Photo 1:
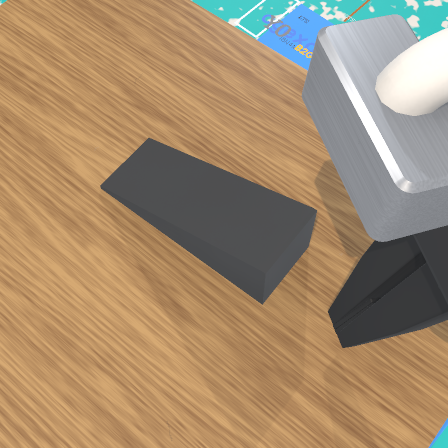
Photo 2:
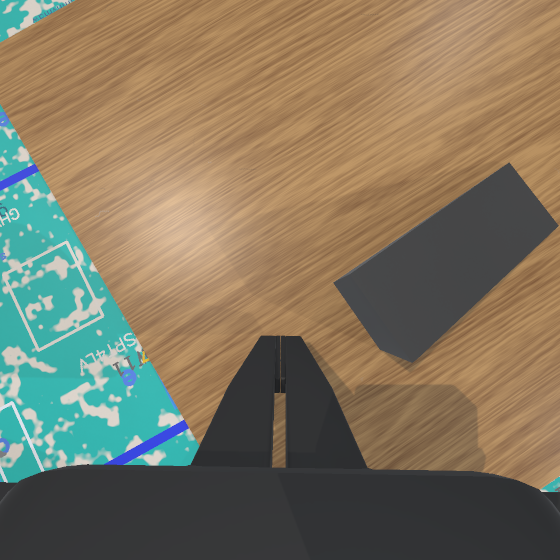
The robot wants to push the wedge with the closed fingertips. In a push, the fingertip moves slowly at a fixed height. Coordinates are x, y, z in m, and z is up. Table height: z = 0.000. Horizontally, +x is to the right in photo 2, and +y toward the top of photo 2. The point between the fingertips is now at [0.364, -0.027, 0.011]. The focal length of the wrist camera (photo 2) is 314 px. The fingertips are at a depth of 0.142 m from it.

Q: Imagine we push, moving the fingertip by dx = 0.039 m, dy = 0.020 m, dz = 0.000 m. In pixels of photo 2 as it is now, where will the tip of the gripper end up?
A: [367, 297]

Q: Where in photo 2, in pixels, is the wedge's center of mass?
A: [431, 268]

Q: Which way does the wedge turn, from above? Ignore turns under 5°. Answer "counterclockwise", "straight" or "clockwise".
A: straight
